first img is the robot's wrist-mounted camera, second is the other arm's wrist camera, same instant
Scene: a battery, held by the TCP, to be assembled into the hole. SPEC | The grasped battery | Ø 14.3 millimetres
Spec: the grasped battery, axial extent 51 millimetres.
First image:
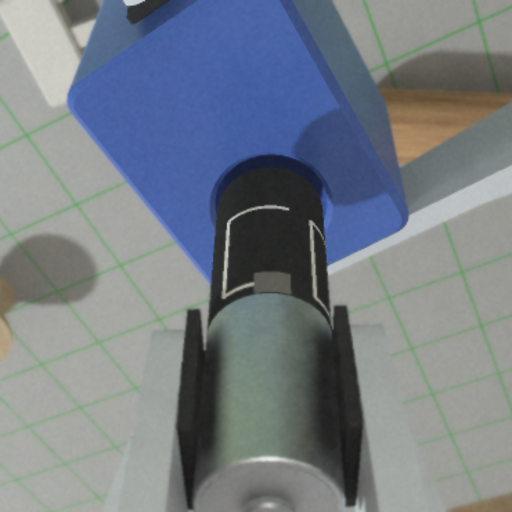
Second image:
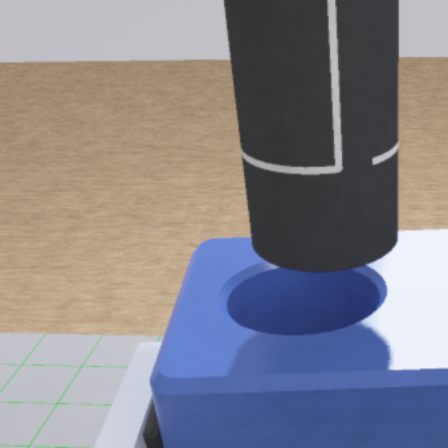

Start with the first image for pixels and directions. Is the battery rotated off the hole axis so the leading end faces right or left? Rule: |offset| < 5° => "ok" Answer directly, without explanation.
ok
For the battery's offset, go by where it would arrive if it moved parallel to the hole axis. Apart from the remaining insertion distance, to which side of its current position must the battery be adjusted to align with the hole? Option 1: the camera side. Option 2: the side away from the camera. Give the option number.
2
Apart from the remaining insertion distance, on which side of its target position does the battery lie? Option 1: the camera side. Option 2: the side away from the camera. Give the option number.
1
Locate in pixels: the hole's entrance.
[271, 209]
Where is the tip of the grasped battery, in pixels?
[269, 214]
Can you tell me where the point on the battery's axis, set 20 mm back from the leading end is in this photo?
[269, 307]
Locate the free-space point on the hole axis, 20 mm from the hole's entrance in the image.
[270, 296]
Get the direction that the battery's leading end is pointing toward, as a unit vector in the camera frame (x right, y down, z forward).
[0.02, -0.73, 0.69]
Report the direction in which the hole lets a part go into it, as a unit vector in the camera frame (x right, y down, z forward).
[0.02, -0.73, 0.69]
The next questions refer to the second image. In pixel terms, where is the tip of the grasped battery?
[325, 242]
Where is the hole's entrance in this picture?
[303, 291]
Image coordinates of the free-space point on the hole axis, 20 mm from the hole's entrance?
[287, 91]
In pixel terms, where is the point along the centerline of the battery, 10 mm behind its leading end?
[319, 139]
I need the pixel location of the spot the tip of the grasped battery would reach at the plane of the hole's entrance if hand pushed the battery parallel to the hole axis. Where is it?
[328, 297]
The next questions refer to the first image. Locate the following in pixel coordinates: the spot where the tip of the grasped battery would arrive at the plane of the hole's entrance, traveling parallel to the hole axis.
[270, 190]
